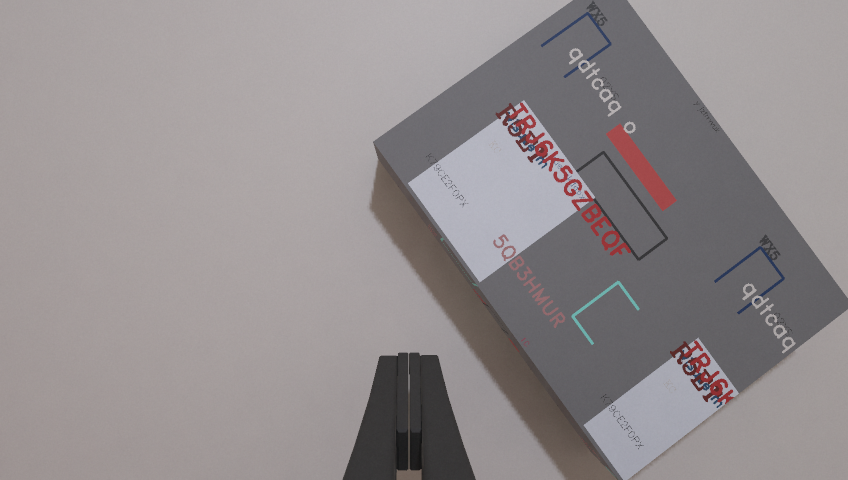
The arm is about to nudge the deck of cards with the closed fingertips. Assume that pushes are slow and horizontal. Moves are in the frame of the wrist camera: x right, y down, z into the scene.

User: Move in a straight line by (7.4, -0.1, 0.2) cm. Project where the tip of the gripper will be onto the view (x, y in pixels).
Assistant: (718, 363)

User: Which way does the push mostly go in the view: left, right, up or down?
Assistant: right

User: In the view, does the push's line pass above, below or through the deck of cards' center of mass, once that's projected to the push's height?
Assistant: Below it

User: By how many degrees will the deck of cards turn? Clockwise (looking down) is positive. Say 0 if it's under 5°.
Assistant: -37

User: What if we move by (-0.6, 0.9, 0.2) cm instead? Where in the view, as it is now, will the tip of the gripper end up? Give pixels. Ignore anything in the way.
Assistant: (384, 407)

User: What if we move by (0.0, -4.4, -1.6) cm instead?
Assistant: (406, 173)
